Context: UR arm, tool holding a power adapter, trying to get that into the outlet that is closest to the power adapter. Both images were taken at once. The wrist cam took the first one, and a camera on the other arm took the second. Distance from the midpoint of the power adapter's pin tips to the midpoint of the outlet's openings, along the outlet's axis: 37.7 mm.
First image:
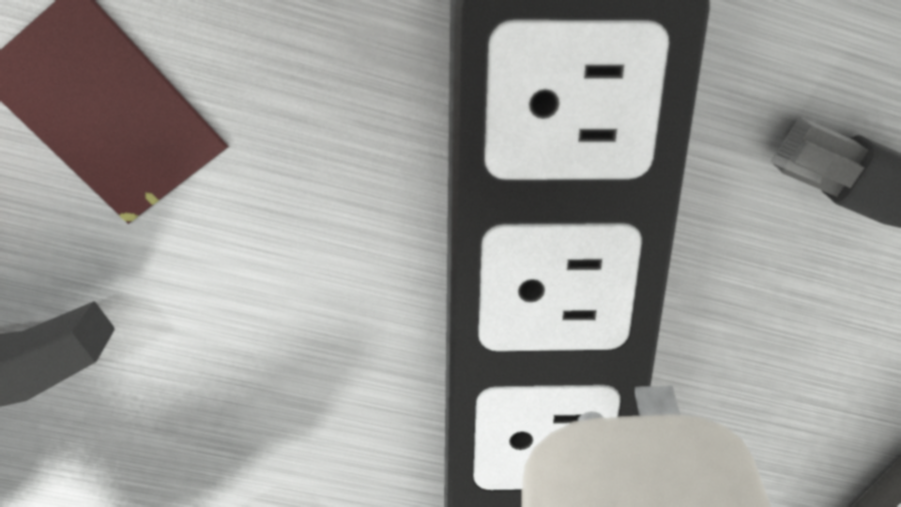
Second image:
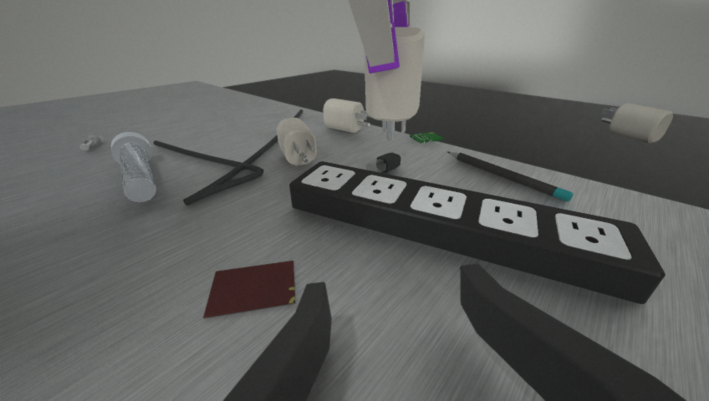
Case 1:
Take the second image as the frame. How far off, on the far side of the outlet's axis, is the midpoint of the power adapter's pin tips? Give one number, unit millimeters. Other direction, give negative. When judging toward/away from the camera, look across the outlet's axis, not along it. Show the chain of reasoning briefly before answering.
The second image: leading end at [392, 134], outlet at [380, 187]
The first image: leading end at [624, 418], outlet at [558, 290]
Let g be the gap along the axis, d the offset away from the second image's camera, and s the offset to the right in the second image
s ≈ 6.4 mm
In the second image it looks 35.0 mm out along the axis: 0.88 g + 0.48 d - 0.01 s = 35.0
In the first image it looks 4.3 mm across the axis (right is positive): 1.0 d - 0.01 s = 4.3
Solving: g = 37.5 mm, d = 4.4 mm
So: 4.4
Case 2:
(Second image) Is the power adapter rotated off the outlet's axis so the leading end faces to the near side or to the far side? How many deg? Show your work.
If it were straight, the power adapter would be seen about 71° from end-on
It's seen about 64° from end-on
Its rear end leans 71 - 64 = 7° to the near side, so its leading end points to the far side
So: Far side, 7 deg
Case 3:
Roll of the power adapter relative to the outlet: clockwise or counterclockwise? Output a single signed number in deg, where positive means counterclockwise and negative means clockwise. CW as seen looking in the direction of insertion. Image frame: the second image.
7
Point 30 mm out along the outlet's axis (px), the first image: [584, 372]
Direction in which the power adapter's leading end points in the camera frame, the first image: [0.08, -0.47, 0.88]
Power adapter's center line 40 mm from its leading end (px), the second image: [393, 71]
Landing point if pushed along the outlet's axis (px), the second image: [389, 185]
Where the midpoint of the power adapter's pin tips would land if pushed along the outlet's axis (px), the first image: [584, 308]
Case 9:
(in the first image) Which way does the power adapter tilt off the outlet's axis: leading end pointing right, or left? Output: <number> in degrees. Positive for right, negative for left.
7
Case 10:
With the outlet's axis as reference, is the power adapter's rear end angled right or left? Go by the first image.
Left
